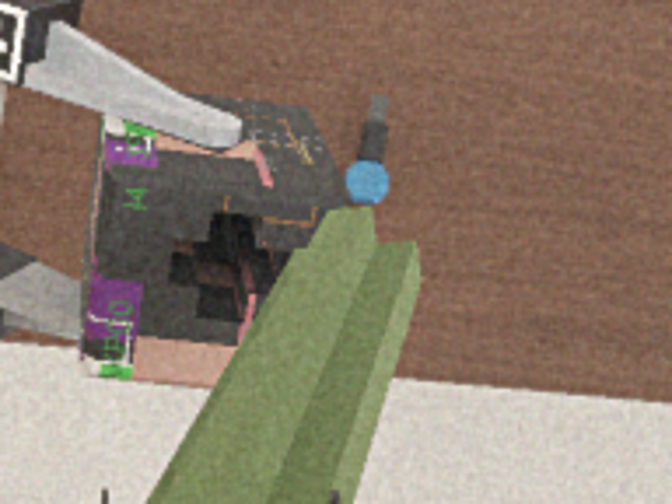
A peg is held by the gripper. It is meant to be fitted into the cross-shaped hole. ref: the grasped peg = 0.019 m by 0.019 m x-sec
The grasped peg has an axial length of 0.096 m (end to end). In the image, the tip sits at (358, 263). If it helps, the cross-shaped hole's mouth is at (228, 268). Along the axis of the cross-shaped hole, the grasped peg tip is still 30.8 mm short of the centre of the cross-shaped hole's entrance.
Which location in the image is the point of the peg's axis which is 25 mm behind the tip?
(331, 324)
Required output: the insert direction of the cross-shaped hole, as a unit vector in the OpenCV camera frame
[-0.02, -0.35, 0.94]
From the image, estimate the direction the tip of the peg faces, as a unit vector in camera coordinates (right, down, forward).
[0.32, -0.29, 0.90]
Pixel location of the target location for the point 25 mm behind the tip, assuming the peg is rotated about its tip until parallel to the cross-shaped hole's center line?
(391, 336)
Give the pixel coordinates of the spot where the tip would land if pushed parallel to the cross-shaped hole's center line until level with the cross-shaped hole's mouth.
(326, 194)
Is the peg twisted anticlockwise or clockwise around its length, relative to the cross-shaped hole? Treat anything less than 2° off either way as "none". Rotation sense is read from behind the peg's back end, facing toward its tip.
Anticlockwise
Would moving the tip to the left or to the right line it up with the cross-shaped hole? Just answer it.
Left
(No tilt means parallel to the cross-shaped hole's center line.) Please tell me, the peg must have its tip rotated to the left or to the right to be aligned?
To the left.
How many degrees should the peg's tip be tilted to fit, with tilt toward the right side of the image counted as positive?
-17°
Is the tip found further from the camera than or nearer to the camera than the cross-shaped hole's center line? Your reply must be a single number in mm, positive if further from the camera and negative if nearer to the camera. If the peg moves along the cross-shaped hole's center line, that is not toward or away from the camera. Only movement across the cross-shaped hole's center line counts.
-7.8
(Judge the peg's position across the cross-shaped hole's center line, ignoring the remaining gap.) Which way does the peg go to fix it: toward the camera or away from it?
Away from the camera, 7.8 mm.
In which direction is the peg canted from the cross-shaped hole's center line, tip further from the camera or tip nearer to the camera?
Further
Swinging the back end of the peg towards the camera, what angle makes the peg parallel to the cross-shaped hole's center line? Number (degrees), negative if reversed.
-9
